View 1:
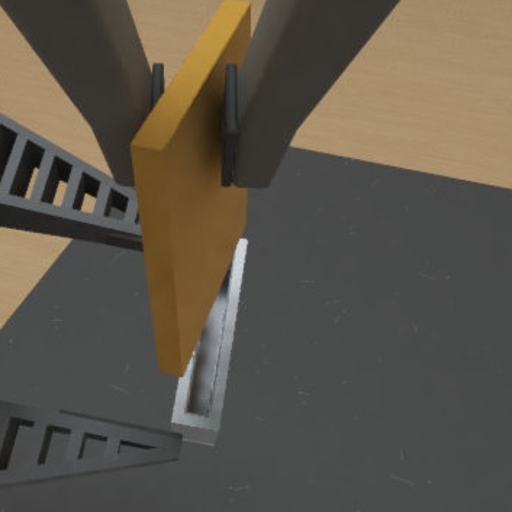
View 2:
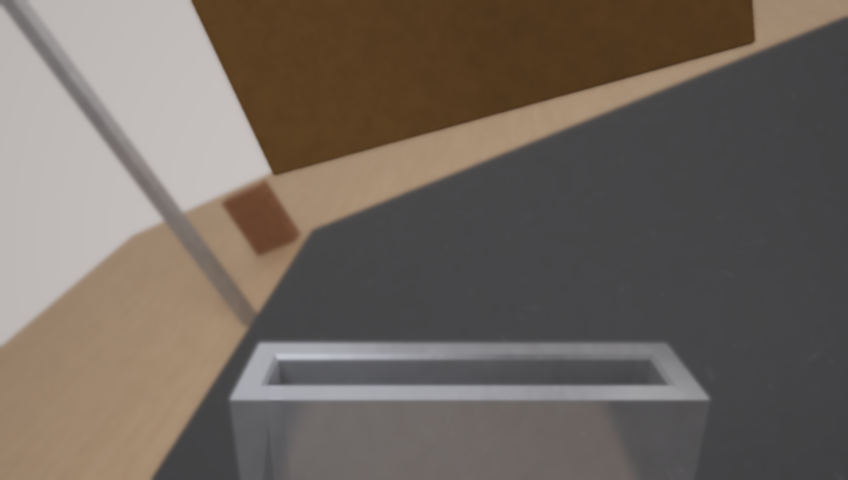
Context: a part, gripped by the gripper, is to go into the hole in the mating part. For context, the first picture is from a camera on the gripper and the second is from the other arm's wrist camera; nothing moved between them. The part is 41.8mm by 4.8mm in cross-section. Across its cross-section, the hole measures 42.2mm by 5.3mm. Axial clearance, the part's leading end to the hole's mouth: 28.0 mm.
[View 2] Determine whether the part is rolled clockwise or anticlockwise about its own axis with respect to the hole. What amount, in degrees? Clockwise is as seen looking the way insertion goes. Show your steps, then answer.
Across its leading end, its midline runs from [282, 167] to [744, 37]
Matched to the hole, that would run from [272, 180] to [727, 31]
So it's rolled about 10° clockwise
=> 10° clockwise
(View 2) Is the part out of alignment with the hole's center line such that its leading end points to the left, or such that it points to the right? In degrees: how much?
18° right
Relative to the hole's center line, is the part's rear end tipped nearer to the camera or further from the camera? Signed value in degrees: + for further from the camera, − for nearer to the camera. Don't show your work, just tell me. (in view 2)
-8
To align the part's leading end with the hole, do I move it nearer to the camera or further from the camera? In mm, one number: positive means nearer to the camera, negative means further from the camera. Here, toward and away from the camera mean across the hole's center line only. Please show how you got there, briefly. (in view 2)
View 2: leading end at [488, 109], hole at [466, 369]
View 1: leading end at [206, 290], hole at [211, 324]
Let g be the gap along the axis, d the offset away from view 2's camera, and s the offset to the right in view 2
s ≈ 1.3 mm
In view 2 it looks 22.6 mm out along the axis: 0.84 g + 0.54 d - 0.01 s = 22.6
In view 1 it looks -2.0 mm across the axis (right is positive): 0.99 d - 0.12 s = -2.0
Solving: g = 28.1 mm, d = -1.9 mm
=> -1.9
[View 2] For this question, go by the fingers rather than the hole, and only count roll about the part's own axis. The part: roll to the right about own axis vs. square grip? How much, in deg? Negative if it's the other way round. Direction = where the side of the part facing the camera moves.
-19
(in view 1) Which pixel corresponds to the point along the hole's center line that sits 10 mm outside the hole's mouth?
[213, 312]
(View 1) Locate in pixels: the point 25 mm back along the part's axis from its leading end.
[203, 206]
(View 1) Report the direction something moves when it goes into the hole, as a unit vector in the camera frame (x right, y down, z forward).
[-0.01, 0.49, 0.87]
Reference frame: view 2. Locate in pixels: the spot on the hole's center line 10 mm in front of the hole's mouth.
[468, 285]
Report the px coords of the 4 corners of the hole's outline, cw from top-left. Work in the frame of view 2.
[277, 356], [651, 356], [669, 383], [265, 383]
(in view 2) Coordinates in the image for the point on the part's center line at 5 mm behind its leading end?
[472, 54]
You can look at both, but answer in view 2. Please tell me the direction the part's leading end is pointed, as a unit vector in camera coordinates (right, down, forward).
[0.31, 0.85, 0.43]
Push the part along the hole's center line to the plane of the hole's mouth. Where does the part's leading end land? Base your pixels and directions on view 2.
[478, 379]
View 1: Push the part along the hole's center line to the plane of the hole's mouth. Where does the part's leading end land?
[202, 327]
